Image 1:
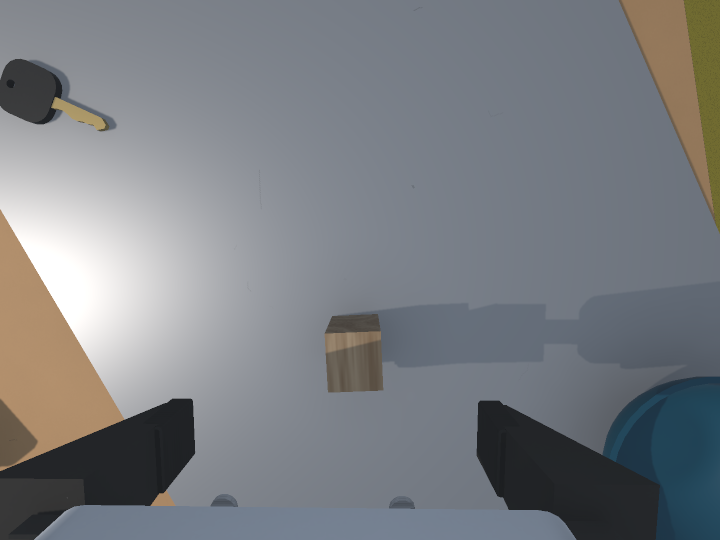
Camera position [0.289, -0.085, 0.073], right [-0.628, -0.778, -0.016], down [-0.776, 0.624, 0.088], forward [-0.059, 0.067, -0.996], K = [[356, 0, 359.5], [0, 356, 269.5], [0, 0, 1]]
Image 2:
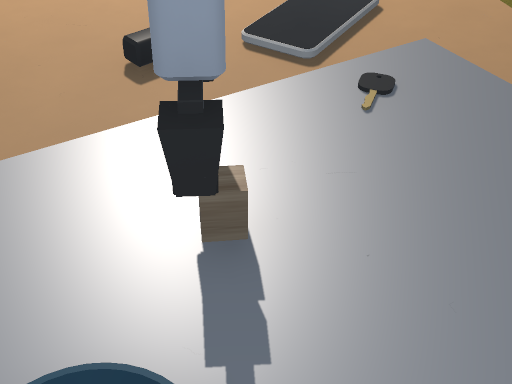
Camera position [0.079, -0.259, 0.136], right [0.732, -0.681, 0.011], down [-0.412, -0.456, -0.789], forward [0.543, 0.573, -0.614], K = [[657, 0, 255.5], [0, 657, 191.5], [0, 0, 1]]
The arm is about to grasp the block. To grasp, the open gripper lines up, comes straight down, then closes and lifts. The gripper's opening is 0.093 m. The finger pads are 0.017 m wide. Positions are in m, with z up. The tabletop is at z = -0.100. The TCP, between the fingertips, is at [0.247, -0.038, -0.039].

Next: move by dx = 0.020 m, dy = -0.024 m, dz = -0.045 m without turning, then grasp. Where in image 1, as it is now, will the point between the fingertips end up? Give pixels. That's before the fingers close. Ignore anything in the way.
[357, 309]

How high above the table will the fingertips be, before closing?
0.016 m

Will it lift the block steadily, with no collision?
Yes

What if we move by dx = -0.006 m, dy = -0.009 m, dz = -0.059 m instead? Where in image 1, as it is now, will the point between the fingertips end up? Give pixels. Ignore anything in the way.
[366, 362]

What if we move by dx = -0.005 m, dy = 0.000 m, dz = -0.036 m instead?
[349, 391]

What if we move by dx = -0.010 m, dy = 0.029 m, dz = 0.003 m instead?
[285, 504]

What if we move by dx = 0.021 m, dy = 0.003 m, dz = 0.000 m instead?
[287, 383]

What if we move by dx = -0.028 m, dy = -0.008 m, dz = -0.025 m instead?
[400, 434]

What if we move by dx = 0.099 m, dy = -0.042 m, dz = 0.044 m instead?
[148, 9]

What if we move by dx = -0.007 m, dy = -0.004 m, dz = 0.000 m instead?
[357, 434]
